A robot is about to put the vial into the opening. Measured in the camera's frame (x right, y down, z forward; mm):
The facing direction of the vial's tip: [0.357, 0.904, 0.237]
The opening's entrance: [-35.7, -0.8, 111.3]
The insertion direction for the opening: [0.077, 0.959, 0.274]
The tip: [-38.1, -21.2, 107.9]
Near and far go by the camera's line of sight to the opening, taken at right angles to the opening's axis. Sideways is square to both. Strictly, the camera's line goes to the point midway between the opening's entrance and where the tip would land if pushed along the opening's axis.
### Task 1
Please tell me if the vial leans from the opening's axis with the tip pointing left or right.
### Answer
Right
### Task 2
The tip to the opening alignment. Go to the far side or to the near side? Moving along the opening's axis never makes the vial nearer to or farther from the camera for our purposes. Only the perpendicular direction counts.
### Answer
Near side
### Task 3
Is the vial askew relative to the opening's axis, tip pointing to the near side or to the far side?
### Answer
Near side
